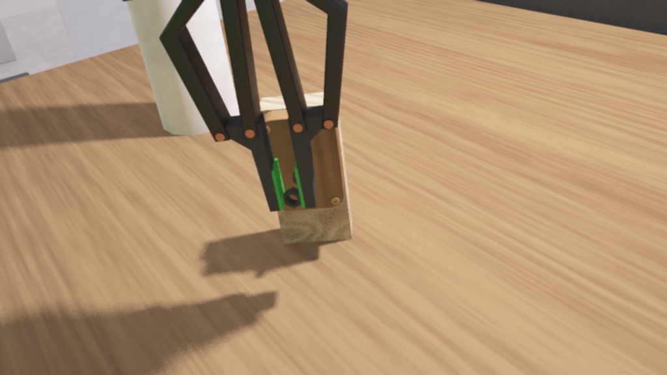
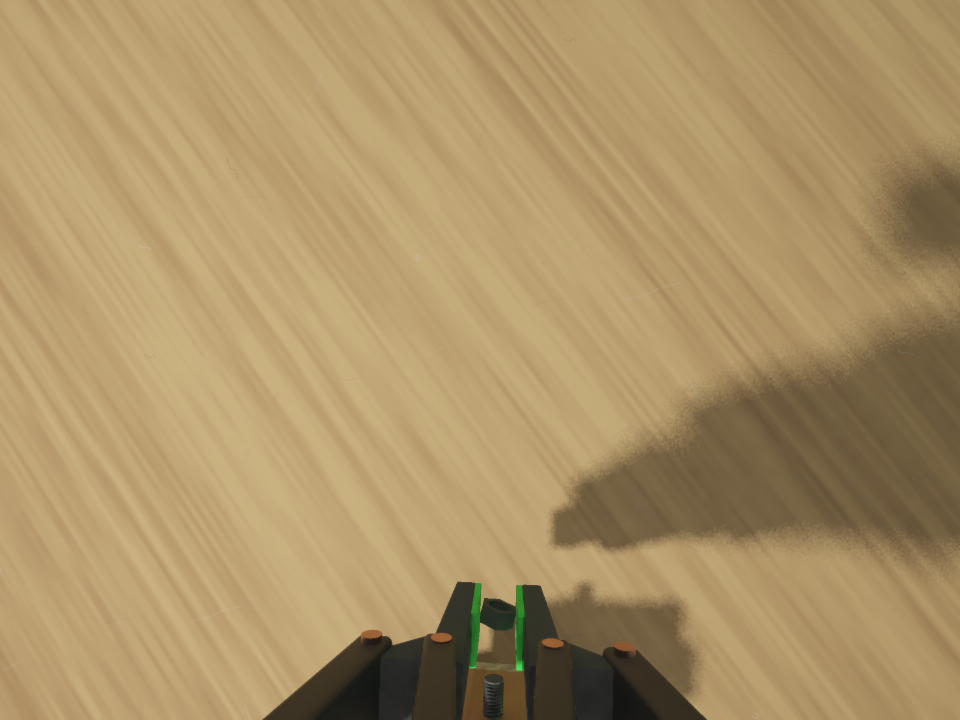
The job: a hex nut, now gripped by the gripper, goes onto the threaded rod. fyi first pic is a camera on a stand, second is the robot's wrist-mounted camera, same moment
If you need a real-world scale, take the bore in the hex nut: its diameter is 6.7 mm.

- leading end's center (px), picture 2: (495, 623)
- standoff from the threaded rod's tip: 15.7 mm
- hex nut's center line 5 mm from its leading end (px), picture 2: (499, 606)
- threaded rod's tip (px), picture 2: (493, 678)

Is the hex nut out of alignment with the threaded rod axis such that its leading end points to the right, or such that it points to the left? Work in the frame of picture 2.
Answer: left

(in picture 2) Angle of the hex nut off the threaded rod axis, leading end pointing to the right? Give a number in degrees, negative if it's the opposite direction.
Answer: -13
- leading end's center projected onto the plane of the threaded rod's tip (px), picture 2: (493, 678)
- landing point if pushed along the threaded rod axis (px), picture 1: (297, 179)
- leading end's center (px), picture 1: (294, 194)
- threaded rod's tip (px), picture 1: (297, 180)
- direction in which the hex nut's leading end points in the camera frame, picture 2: [-0.25, 0.97, -0.04]
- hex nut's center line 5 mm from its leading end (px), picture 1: (292, 199)
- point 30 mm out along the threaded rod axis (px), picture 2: (496, 572)
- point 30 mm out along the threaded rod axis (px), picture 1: (292, 209)
